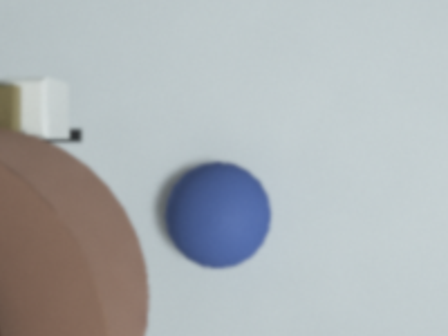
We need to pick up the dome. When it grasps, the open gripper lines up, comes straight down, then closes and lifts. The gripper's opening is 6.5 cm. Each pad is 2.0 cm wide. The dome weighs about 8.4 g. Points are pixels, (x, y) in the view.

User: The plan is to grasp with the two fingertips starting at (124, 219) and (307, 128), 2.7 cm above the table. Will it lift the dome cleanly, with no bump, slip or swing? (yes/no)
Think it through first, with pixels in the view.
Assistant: Way in: clear.
Between the pads: nothing. They close 0.9 cm short of it.
Answer: no
